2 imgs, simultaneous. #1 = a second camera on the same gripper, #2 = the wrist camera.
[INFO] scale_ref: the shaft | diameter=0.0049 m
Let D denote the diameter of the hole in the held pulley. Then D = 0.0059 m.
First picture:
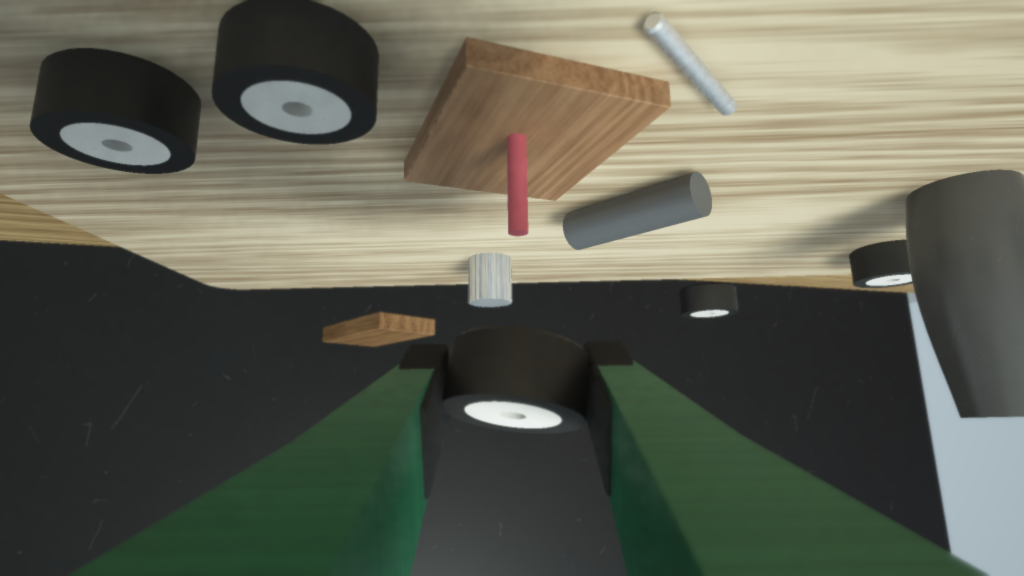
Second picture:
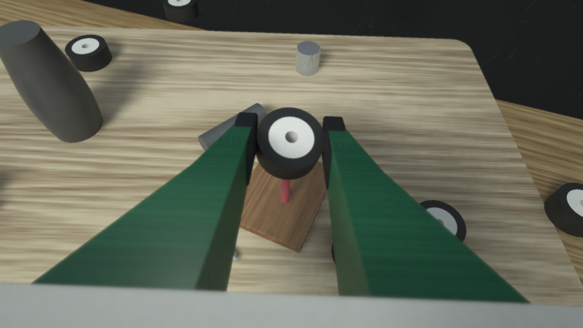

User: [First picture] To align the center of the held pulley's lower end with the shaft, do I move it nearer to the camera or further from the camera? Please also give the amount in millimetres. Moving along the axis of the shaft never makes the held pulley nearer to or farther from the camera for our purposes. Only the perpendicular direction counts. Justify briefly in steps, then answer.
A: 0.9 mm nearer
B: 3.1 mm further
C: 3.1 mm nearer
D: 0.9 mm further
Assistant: The first picture: leading end at [520, 351], shaft at [518, 233]
The second picture: leading end at [287, 150], shaft at [286, 177]
Let g be the gap along the axis, d the offset away from the first picture's camera, and s the offset to the right in the first picture
s ≈ -0.1 mm
In the first picture it looks 26.3 mm out along the axis: 0.95 g + 0.31 d = 26.3
In the second picture it looks 13.2 mm out along the axis: 0.55 g + 0.84 d + 0.01 s = 13.2
Solving: g = 28.7 mm, d = -3.1 mm
Answer: B
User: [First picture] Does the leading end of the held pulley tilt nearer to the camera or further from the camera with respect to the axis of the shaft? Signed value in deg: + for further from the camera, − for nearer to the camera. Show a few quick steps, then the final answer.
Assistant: If it were straight, the held pulley would be seen about 83° from end-on
It's seen about 70° from end-on
Its back end leans 83 - 70 = 13° nearer to the camera, so its leading end points further from the camera
Answer: 13
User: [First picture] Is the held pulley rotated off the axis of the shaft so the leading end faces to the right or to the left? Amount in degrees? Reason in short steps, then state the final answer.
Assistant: Leading end at [520, 351]
10 mm back along its center line: [515, 395]
If it were straight, that would be at [521, 396]
The difference has a component of 5.8 px to the left
At about 4.59 px/mm, that's 5.8 / 4.59 = 1.3 mm
Its back end leans asin(1.3 / 10) = 7° that way, so its leading end points to the right
Answer: Right, 7 degrees
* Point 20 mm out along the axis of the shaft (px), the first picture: [519, 315]
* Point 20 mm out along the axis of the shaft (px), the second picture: [286, 156]
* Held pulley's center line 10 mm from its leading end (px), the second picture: [290, 141]
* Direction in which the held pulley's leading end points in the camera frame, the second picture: [-0.15, 0.39, 0.91]
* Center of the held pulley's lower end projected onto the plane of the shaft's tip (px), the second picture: [285, 182]
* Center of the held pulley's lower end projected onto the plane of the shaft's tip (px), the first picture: [517, 229]
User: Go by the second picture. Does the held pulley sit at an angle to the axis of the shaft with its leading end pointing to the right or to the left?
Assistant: Left
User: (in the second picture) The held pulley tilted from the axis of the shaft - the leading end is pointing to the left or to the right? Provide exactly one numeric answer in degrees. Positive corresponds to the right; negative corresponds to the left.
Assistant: -7
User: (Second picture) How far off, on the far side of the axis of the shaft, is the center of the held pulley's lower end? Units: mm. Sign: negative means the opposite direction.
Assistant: -3.0
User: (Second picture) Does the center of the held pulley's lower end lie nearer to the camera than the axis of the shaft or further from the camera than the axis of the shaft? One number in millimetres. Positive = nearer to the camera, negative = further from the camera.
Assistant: 3.0
